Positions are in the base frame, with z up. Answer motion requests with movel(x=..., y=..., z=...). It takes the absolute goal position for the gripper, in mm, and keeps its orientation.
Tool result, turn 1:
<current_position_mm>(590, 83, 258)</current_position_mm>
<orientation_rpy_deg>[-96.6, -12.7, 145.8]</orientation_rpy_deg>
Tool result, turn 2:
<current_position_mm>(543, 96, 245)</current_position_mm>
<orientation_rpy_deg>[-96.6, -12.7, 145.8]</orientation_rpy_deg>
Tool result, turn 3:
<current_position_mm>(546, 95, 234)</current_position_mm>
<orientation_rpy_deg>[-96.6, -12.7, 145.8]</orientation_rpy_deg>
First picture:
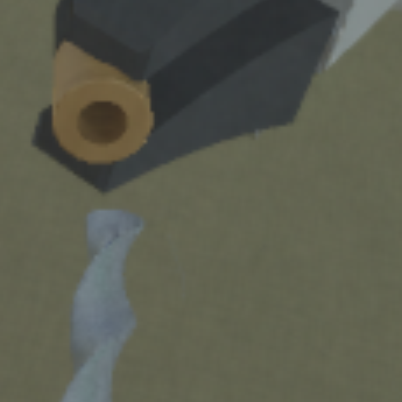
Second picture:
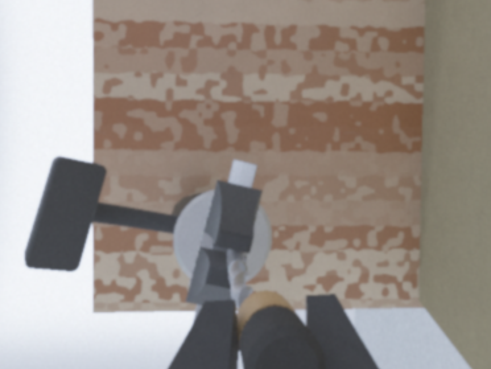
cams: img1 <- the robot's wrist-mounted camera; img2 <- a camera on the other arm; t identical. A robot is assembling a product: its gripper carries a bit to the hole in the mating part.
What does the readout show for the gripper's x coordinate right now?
546
